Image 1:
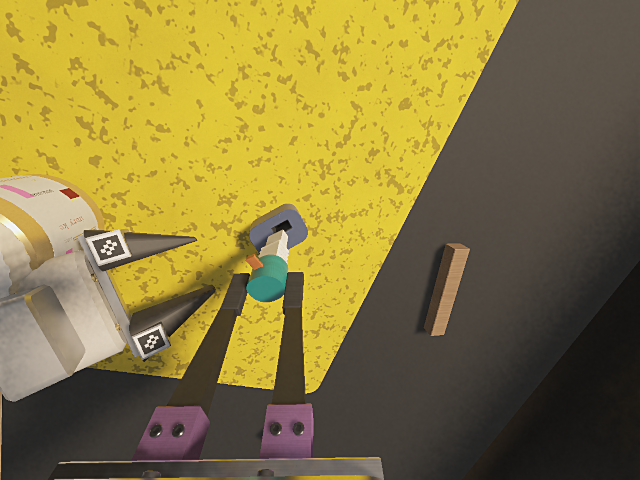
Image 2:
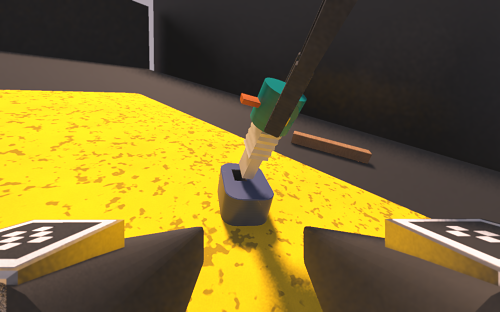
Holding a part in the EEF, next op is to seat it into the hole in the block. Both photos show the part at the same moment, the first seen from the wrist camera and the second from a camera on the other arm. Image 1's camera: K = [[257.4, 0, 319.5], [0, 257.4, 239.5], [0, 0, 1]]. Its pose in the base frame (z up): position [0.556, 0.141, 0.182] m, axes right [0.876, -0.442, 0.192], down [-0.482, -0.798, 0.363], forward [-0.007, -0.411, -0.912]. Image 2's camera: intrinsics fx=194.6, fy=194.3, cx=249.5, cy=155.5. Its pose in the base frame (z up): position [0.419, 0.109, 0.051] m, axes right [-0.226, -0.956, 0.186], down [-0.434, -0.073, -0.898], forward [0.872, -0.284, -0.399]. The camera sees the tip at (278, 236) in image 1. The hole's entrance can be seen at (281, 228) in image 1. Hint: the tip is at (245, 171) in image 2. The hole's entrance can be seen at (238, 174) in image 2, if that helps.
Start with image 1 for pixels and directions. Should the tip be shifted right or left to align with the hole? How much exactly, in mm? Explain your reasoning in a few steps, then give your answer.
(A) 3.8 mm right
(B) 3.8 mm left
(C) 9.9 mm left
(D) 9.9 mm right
Tip at (278, 236), hole at (281, 228)
Gap along the axis ≈ 6.1 mm
Pushed straight in, it lands at (277, 233)
Its miss has a component of 4.8 px left
Scale that way ≈ 1.25 px/mm
Offset = 4.8 / 1.25 = 3.8 mm
So: A
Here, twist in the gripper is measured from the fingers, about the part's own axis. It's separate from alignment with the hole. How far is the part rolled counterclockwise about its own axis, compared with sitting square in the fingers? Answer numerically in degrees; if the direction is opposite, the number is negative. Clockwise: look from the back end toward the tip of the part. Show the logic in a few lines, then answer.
Across its tip, its midline runs from (271, 239) to (285, 232)
Square in the fingers, that would run from (269, 236) to (286, 235)
So it's rolled about 27° counterclockwise
So: 27
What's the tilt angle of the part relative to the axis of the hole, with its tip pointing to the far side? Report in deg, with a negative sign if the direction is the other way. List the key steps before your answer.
Tip at (278, 236)
50 mm back along its center line: (268, 280)
If it were straight, that would be at (281, 264)
The difference has a component of 15.0 px to the far side
At about 1.43 px/mm, that's 15.0 / 1.43 = 10.5 mm
Its back end leans asin(10.5 / 50) = 12° that way, so its tip points to the near side
So: -12
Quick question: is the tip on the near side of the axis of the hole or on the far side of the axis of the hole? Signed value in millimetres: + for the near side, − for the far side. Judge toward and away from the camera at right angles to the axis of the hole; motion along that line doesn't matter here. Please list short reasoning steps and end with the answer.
Image 1: tip at (278, 236), hole at (281, 228)
Image 2: tip at (245, 171), hole at (238, 174)
Let g be the gap along the axis, d the offset away from image 1's camera, and s the offset to the right in image 1
s ≈ -3.8 mm
In image 1 it looks 5.8 mm out along the axis: 0.33 g + 0.95 d + 0.03 s = 5.8
In image 2 it looks 3.2 mm out along the axis: 0.87 g - 0.05 d + 0.49 s = 3.2
Solving: g = 6.1 mm, d = 4.1 mm
So: -4.1
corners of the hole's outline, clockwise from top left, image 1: (271, 228), (287, 220), (291, 227), (276, 236)
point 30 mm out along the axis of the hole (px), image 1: (284, 241)
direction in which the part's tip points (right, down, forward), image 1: [0.00, -0.57, 0.82]
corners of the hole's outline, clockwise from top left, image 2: (232, 169), (242, 170), (246, 180), (235, 180)
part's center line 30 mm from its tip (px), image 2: (263, 134)
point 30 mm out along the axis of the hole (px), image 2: (246, 133)
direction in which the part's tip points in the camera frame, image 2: [-0.35, 0.74, 0.58]
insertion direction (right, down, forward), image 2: [-0.19, 0.90, 0.40]
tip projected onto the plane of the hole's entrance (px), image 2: (243, 179)
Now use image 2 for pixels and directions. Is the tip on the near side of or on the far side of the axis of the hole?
near side
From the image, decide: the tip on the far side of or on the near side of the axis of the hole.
near side
